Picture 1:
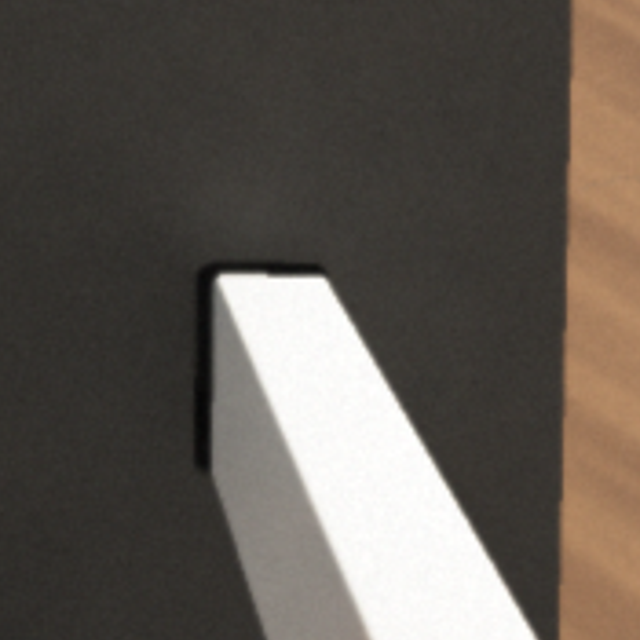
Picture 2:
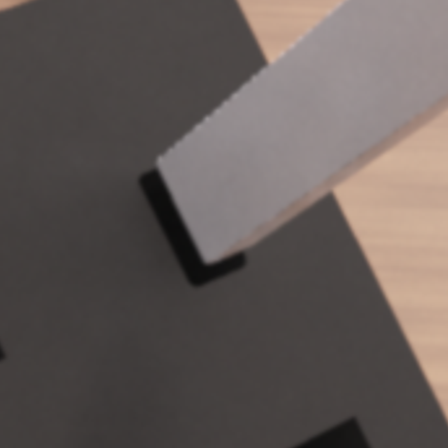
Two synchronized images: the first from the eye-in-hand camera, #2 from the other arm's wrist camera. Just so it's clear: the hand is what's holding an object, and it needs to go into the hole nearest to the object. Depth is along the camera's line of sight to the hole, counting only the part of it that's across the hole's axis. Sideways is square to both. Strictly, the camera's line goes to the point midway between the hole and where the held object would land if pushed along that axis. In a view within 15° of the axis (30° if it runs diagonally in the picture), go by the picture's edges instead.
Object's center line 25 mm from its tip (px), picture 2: (294, 134)
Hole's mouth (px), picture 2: (193, 221)
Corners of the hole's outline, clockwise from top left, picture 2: (134, 176), (194, 152), (250, 264), (191, 290)

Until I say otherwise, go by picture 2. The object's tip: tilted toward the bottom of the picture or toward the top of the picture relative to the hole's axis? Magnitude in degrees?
0°
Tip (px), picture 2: (202, 205)
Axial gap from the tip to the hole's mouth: 3.7 mm
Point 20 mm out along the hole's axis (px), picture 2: (263, 166)
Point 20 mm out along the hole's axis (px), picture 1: (294, 448)
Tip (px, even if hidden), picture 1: (267, 374)
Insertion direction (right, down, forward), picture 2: [-0.42, 0.24, 0.87]
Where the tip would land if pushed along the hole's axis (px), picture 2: (190, 215)
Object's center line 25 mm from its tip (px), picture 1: (310, 473)
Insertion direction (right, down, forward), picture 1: [0.01, -0.09, 1.00]

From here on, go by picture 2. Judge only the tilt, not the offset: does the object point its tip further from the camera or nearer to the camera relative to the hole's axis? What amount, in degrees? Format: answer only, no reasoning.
0°

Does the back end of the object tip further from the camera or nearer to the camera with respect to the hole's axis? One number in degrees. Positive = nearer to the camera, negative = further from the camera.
0

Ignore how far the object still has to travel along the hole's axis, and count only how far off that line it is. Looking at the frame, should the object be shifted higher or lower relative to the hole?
Lower

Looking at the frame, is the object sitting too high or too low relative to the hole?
Too high
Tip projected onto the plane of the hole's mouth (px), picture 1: (261, 361)
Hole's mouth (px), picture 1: (261, 373)
